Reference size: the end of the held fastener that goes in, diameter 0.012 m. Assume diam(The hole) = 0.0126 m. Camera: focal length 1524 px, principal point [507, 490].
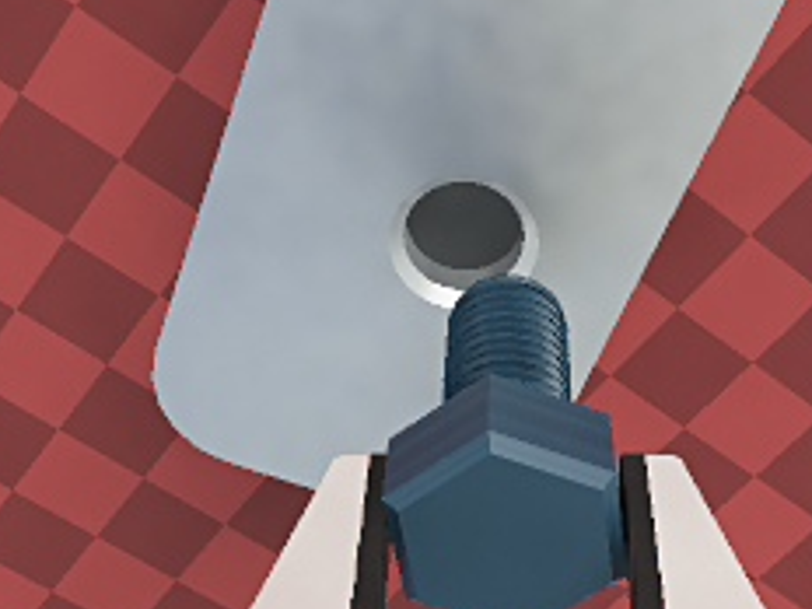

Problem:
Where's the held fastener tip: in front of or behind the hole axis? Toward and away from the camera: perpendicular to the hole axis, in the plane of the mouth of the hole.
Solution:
Behind

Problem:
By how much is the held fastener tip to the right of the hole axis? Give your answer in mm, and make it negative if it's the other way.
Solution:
+5

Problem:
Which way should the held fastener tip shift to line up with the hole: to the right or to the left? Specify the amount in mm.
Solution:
5 mm left
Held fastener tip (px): [507, 324]
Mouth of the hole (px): [463, 243]
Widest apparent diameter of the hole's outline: 122 px
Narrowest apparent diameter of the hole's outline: 108 px
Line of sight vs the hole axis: 28°
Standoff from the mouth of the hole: 11 mm
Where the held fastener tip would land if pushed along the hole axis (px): [507, 271]
